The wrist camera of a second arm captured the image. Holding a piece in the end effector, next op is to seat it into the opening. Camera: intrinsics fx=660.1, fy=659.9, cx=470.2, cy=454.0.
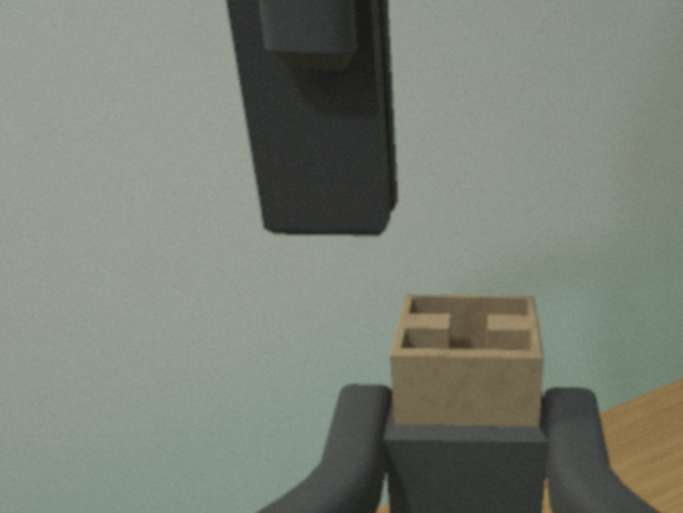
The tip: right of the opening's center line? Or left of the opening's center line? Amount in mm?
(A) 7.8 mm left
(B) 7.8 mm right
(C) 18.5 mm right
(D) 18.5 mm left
D

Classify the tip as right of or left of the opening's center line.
Left

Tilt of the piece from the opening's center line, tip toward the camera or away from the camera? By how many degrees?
Toward, 1 degree

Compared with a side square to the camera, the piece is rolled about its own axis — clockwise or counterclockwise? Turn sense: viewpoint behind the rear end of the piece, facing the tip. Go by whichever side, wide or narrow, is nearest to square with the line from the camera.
Clockwise

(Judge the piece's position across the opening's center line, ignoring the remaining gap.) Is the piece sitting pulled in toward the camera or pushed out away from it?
Pushed out away from the camera, 17.4 mm.

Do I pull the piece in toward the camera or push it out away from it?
Pull it in toward the camera, 17.4 mm.

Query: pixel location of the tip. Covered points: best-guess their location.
(336, 221)

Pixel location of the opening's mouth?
(468, 321)

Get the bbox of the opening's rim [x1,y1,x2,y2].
[401, 296, 534, 350]

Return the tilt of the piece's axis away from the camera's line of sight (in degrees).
75 degrees

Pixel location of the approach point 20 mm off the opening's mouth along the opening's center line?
(469, 172)

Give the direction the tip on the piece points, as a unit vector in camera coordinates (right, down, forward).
[-0.01, 0.82, 0.57]

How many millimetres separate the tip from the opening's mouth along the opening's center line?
9.3 mm

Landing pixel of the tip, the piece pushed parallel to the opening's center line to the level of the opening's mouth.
(342, 280)

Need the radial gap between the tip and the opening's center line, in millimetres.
25.4 mm
